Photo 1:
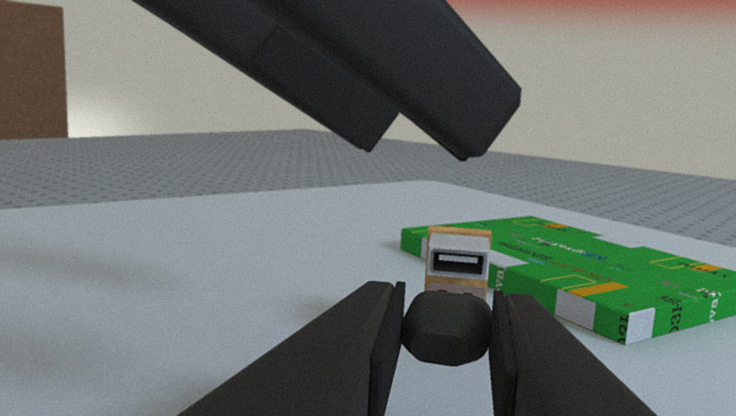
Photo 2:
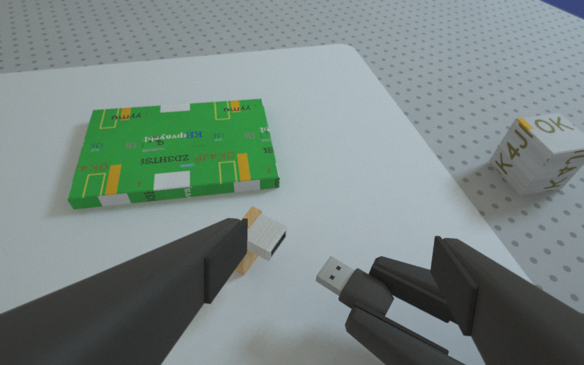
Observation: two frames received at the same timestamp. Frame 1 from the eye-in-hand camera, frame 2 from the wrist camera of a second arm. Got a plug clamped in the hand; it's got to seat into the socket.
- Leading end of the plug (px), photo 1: (457, 294)
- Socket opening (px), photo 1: (458, 263)
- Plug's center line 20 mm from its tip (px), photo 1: (446, 327)
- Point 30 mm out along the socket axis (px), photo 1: (456, 302)
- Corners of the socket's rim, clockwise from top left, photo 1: (433, 251), (484, 255), (482, 274), (432, 270)
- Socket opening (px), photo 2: (278, 243)
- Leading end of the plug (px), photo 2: (323, 268)
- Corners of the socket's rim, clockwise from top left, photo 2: (285, 230), (285, 236), (270, 257), (271, 251)
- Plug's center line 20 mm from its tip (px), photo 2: (364, 294)
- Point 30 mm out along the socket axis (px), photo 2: (339, 275)
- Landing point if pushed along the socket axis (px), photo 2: (278, 244)
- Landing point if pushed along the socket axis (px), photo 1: (458, 266)

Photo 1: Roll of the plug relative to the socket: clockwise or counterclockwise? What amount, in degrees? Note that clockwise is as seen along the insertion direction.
0 deg

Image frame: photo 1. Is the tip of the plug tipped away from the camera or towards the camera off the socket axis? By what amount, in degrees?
0 deg

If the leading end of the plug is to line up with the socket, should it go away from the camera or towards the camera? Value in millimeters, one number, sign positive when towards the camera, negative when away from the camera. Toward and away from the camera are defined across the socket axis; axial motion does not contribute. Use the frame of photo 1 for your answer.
0.9

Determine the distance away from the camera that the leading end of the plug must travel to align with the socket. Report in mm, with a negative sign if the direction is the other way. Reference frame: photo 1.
-0.9

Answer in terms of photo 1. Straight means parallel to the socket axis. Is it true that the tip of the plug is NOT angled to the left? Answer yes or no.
yes

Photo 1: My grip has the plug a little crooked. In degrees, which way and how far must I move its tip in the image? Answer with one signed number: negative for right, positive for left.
5°
